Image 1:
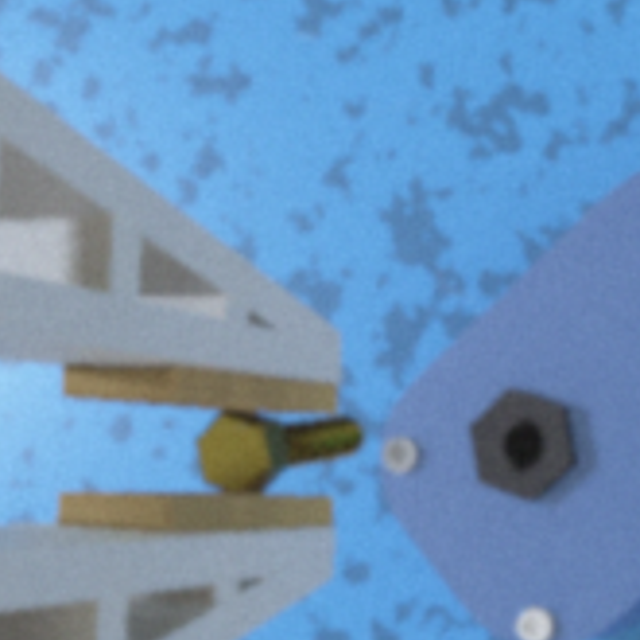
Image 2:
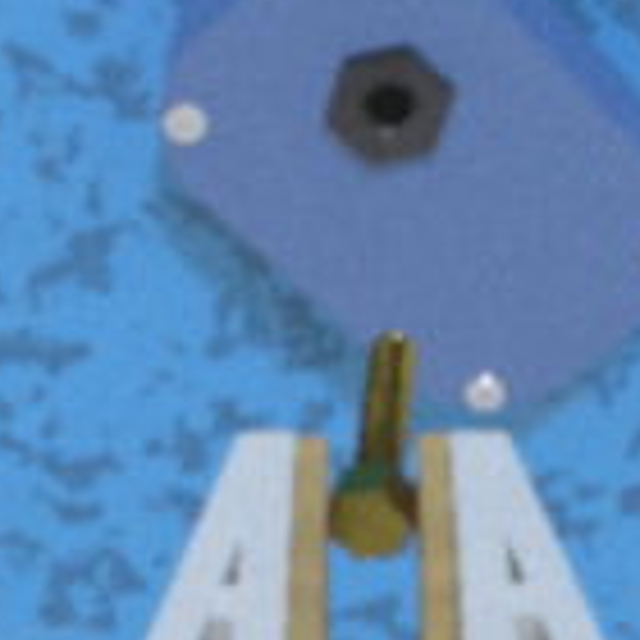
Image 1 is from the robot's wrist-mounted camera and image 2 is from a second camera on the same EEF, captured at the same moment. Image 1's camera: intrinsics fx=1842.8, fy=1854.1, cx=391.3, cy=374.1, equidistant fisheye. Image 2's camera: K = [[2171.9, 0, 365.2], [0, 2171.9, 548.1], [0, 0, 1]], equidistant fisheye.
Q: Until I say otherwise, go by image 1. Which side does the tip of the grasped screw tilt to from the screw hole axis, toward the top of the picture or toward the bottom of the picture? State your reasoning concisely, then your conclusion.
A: Tip at (345, 436)
20 mm back along its center line: (245, 452)
If it were straight, that would be at (239, 429)
The difference has a component of 21.8 px toward the bottom of the picture
At about 12.47 px/mm, that's 21.8 / 12.47 = 1.7 mm
Its back end leans asin(1.7 / 20) = 5° that way, so its tip points toward the top of the picture
Answer: up
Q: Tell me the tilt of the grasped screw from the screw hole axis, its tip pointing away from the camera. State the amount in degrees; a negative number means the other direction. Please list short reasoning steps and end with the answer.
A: If it were straight, the grasped screw would be seen about 25° from end-on
It's seen about 24° from end-on
Its back end leans 25 - 24 = 1° nearer to the camera, so its tip points further from the camera
Answer: 1
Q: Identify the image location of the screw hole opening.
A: (519, 444)
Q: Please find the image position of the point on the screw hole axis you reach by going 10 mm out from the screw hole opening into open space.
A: (487, 442)
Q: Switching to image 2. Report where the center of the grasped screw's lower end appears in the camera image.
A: (393, 350)
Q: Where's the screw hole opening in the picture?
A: (389, 110)
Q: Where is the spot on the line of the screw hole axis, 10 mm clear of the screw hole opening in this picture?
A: (391, 158)
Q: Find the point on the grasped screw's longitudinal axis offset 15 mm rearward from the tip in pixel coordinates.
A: (378, 464)
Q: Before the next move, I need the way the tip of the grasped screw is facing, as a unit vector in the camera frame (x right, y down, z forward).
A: [0.09, -0.64, 0.76]
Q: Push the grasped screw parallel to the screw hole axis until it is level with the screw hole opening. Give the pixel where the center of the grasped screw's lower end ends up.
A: (388, 103)
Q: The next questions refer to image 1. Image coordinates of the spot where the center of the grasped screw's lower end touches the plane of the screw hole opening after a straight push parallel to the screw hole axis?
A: (513, 445)
